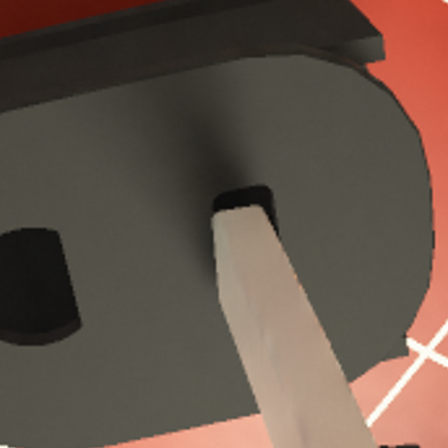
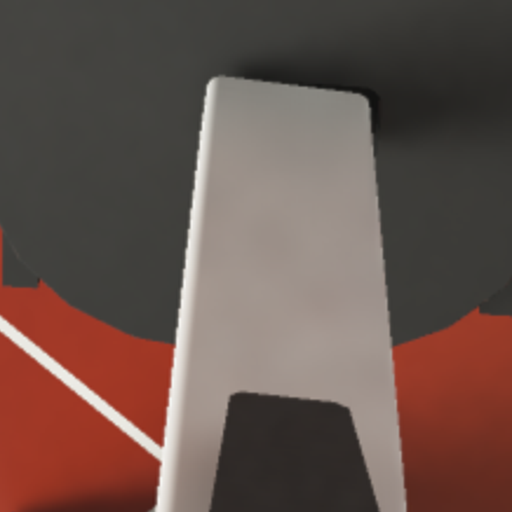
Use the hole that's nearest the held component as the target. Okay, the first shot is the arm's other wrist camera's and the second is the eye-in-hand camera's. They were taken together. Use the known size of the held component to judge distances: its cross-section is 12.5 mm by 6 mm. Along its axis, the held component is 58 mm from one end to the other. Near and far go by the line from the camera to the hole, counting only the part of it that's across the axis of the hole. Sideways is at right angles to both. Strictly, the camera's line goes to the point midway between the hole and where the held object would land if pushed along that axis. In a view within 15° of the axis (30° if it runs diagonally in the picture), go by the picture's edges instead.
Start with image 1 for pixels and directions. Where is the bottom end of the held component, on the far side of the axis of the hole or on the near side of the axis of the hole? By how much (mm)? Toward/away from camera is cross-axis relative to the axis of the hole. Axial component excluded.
0.5 mm to the far side
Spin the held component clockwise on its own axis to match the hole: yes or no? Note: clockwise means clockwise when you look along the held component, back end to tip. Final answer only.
no
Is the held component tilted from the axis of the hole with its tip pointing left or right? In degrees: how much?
1° left
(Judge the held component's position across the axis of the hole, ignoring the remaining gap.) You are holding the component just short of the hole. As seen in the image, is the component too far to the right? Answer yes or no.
No
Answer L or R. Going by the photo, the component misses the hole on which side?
L
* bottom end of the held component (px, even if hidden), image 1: (240, 254)
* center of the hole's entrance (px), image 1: (249, 240)
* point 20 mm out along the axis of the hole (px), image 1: (288, 338)
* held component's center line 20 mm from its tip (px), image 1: (283, 355)
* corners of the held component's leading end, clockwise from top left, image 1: (215, 214), (257, 207), (263, 292), (223, 299)
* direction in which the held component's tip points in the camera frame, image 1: [-0.04, -0.56, 0.83]
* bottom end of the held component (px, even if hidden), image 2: (285, 114)
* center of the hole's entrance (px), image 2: (293, 123)
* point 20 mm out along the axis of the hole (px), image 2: (297, 279)
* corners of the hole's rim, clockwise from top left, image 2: (209, 77), (384, 88), (375, 167), (204, 157)
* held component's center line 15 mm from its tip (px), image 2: (283, 230)
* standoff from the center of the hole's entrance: 1.2 mm
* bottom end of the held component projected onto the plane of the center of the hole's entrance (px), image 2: (284, 106)
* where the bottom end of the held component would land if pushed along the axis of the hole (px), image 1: (238, 249)
